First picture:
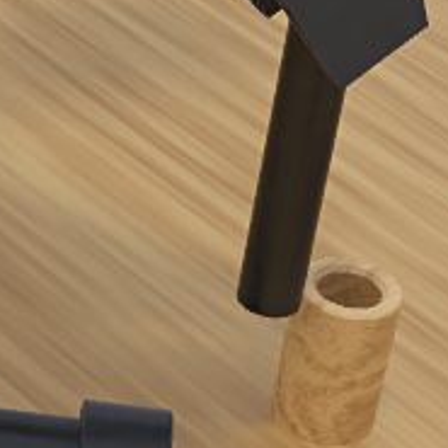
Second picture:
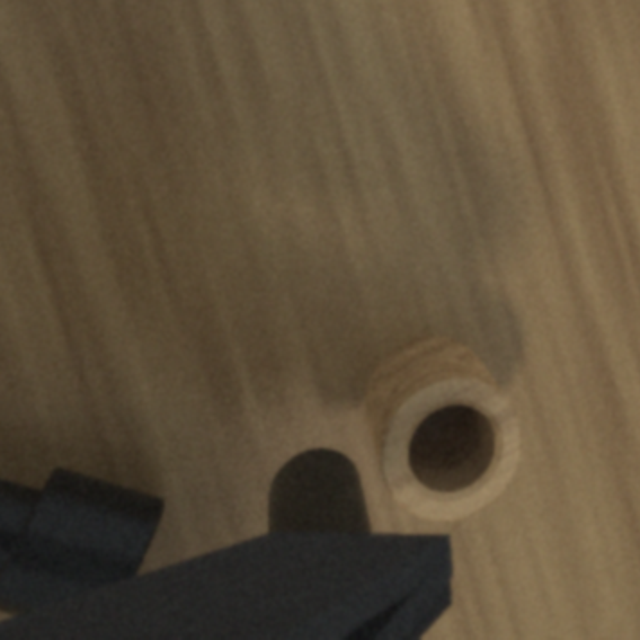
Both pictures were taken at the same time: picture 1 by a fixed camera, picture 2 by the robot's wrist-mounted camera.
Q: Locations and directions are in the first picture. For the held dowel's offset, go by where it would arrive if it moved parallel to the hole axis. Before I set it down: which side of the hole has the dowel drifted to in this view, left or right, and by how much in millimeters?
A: Left, 12.4 millimeters

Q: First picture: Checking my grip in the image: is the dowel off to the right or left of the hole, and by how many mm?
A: Left, 12.4 mm

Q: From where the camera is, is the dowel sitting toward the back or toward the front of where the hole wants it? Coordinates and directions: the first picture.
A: front

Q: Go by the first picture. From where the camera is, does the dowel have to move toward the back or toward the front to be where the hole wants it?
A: back
